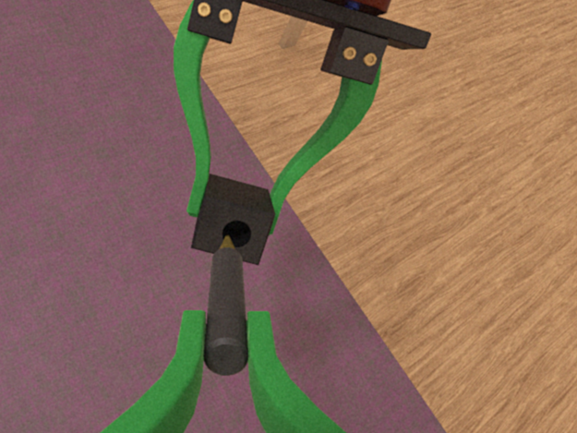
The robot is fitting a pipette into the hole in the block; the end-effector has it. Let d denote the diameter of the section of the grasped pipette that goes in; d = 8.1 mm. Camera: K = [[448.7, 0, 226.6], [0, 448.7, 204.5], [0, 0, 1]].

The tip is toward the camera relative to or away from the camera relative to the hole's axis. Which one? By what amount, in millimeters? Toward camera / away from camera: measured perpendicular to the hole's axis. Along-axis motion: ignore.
Toward, 2.1 mm

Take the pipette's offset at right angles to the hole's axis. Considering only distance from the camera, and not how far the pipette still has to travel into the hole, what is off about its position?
It is too close to the camera
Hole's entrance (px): (236, 234)
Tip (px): (227, 237)
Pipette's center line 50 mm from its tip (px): (226, 309)
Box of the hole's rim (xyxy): [222, 220, 251, 247]
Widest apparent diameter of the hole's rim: 29 px
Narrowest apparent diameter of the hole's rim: 27 px
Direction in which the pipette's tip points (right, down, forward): [0.01, -0.31, 0.95]
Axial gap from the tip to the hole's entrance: 8.7 mm
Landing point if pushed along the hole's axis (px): (227, 229)
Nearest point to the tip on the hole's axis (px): (237, 242)
